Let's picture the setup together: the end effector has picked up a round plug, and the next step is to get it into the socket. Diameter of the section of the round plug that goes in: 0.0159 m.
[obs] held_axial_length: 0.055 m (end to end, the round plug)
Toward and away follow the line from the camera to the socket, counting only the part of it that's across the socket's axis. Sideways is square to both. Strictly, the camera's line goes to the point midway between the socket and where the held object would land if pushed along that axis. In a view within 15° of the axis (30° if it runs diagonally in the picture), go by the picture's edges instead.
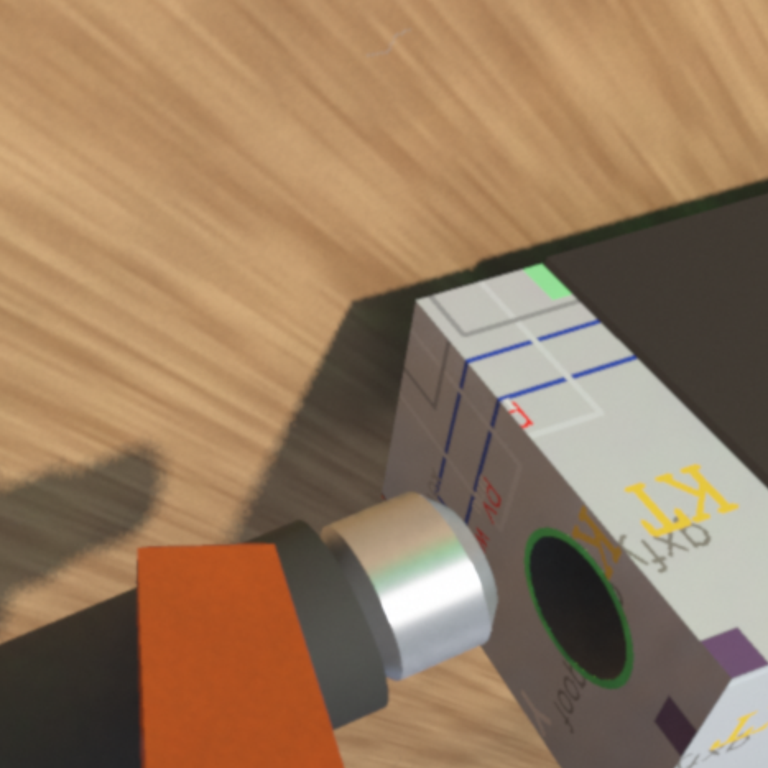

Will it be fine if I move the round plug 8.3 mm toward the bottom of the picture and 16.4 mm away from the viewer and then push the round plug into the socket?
No. Swing the round plug's rear end 4° toward the top of the picture and 6° toward the viewer, pivoting on its tip. Then make that move, and slide it straight in.
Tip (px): x=464, y=557
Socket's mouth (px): x=575, y=606
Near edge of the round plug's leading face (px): x=481, y=549
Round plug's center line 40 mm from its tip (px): x=94, y=716
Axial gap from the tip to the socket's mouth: 17.4 mm
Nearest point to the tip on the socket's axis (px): x=439, y=655
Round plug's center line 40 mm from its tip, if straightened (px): x=85, y=686
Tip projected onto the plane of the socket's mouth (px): x=613, y=506
